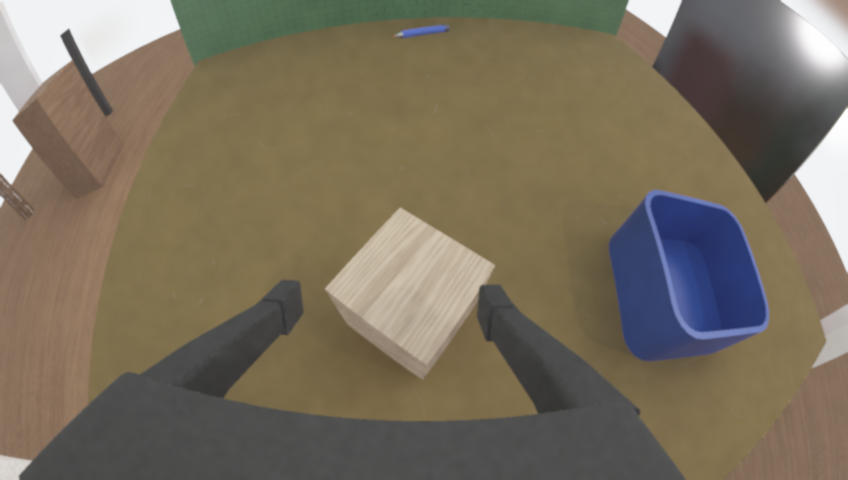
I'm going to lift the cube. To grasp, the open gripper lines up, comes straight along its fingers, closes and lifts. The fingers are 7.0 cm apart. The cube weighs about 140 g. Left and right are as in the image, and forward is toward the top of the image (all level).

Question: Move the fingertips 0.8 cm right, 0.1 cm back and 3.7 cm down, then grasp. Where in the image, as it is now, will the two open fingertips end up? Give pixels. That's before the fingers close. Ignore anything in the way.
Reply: (339, 326) and (480, 328)

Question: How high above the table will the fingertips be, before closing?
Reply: 5.3 cm

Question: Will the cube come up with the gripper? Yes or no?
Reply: No

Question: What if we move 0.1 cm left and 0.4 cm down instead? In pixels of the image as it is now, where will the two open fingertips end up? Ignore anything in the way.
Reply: (302, 301) and (472, 305)

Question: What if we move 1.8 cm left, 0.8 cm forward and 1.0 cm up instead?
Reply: (258, 266) and (433, 272)

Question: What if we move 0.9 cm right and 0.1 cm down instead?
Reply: (323, 299) and (498, 302)
